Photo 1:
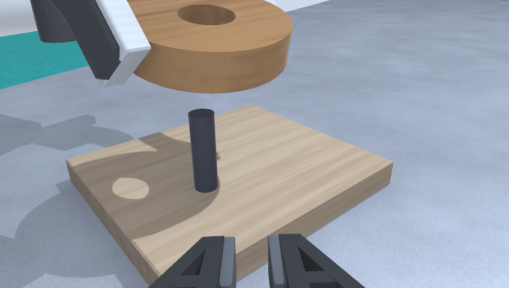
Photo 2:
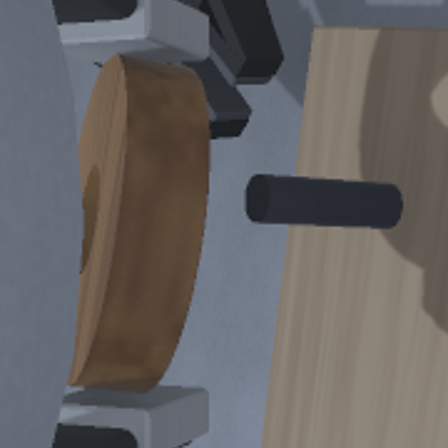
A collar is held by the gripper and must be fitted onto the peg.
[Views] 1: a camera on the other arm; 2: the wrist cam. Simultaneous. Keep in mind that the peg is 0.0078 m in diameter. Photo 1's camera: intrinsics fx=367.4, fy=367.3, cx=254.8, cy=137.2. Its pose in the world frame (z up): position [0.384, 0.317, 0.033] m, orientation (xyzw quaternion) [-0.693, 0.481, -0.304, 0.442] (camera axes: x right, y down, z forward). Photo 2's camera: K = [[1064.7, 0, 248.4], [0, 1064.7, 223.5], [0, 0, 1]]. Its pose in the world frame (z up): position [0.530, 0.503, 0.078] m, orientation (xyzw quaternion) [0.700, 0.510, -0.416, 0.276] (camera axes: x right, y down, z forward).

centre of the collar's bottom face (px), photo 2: (162, 229)
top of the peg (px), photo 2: (256, 198)
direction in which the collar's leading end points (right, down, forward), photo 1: [-0.10, 0.79, 0.61]
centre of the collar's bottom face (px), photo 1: (206, 51)
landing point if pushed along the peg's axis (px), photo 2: (262, 233)
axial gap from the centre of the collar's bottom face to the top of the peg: 17.4 mm
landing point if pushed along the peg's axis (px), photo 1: (209, 106)
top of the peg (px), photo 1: (201, 113)
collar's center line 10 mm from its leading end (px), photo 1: (206, 18)
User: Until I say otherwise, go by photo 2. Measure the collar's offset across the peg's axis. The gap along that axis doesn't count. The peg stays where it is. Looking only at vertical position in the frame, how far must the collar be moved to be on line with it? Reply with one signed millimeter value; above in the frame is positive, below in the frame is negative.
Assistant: +5.4 mm
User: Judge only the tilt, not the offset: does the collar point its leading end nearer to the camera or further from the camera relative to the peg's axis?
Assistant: nearer
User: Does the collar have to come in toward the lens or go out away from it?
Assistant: out
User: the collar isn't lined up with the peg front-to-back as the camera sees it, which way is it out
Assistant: forward, toward the camera
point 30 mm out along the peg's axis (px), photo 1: (193, 8)
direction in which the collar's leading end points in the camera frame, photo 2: [0.94, 0.14, 0.30]
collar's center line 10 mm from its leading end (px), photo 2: (95, 219)
